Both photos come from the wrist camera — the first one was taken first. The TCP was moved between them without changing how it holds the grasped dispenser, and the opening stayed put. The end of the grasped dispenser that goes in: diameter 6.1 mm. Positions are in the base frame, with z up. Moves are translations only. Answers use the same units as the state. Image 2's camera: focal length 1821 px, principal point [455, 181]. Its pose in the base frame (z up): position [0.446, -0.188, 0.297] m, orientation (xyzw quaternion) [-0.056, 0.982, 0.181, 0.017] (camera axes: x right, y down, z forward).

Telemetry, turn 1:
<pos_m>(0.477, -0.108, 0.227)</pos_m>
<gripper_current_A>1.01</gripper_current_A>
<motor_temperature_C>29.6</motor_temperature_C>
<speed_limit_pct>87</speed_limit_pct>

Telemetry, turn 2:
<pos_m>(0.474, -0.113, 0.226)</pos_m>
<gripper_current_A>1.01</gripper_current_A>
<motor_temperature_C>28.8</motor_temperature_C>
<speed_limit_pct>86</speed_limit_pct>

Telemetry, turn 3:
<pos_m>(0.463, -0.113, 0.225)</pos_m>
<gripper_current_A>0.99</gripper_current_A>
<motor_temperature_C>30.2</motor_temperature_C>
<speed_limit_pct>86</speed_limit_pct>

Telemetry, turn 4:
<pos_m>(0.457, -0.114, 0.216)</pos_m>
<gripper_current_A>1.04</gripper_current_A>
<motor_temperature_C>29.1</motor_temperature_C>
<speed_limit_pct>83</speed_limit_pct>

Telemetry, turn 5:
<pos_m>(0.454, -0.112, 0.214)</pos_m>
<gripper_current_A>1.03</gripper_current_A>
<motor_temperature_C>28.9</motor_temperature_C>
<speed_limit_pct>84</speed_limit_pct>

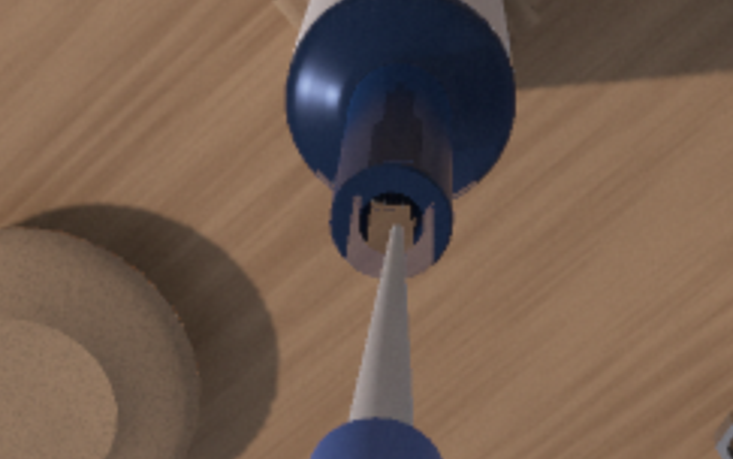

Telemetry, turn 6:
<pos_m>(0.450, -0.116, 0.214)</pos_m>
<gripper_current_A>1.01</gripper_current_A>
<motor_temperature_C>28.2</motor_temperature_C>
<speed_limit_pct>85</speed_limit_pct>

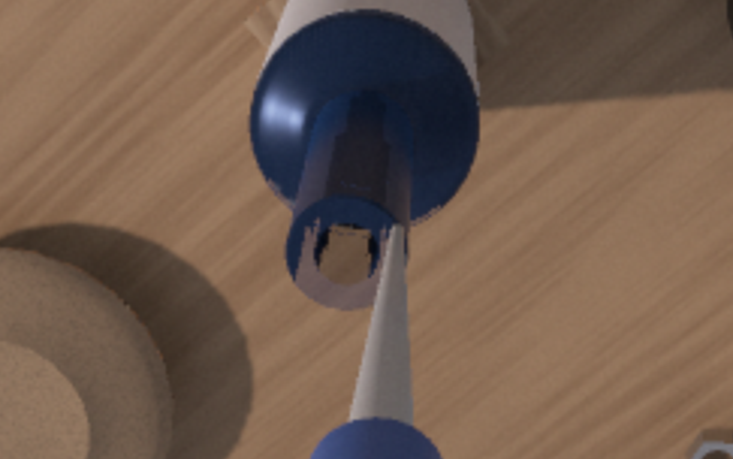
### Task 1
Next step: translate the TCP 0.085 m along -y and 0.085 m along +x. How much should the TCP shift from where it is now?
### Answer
(0.085, -0.085, 0.000)
